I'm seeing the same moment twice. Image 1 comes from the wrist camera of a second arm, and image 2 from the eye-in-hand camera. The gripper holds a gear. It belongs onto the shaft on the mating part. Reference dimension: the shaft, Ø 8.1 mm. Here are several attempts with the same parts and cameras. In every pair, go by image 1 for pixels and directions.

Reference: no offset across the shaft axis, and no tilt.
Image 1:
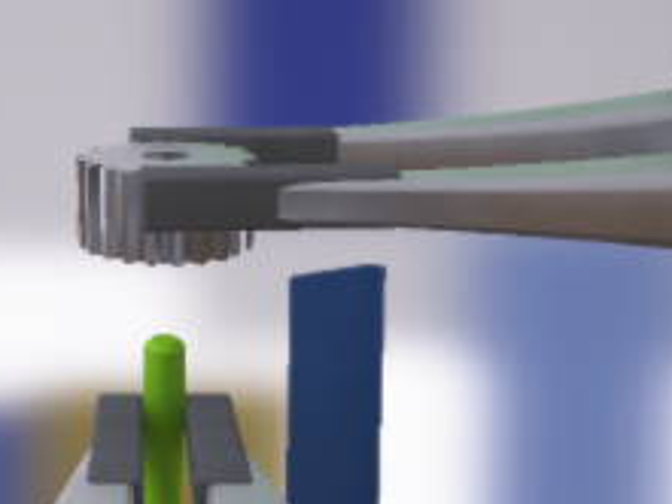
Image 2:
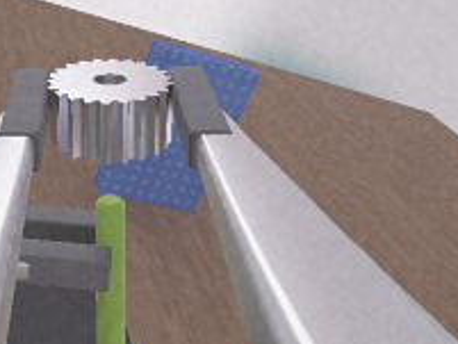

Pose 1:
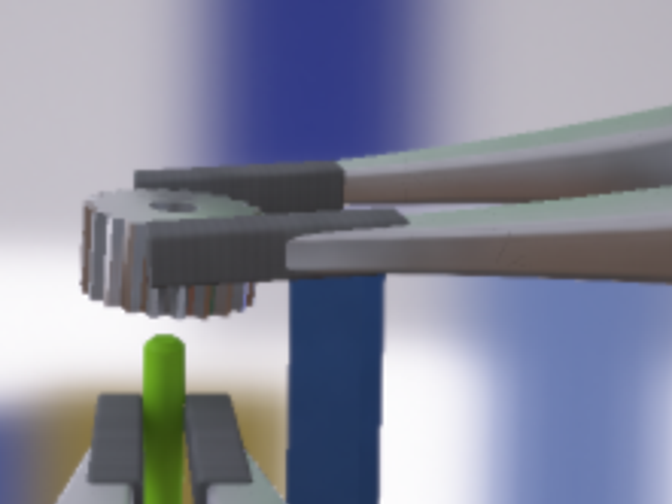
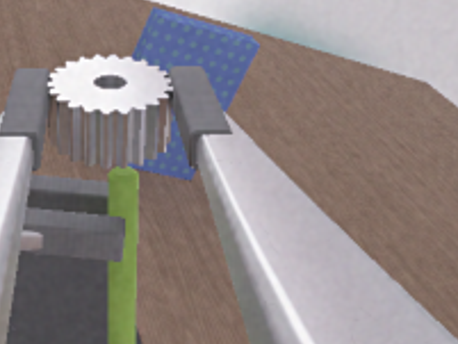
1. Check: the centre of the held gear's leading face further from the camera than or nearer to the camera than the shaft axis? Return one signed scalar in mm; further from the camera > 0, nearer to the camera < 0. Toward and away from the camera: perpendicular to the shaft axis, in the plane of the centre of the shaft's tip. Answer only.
-3.8
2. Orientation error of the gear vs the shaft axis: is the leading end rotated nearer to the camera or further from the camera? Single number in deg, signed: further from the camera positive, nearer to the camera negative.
-1
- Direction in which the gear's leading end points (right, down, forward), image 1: [-0.06, 0.92, 0.38]

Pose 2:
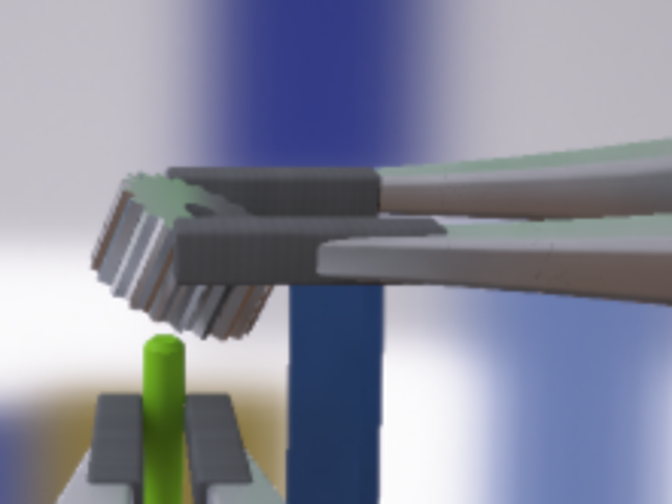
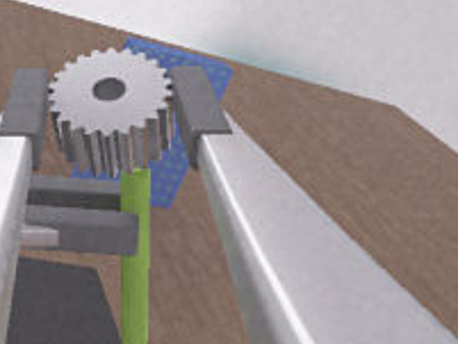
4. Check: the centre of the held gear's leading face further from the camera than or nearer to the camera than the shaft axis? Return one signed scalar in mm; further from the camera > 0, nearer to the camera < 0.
-5.7
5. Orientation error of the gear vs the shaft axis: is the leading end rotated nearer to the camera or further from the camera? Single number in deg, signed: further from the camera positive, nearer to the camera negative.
5
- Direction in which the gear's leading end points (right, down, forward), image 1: [-0.38, 0.81, 0.44]
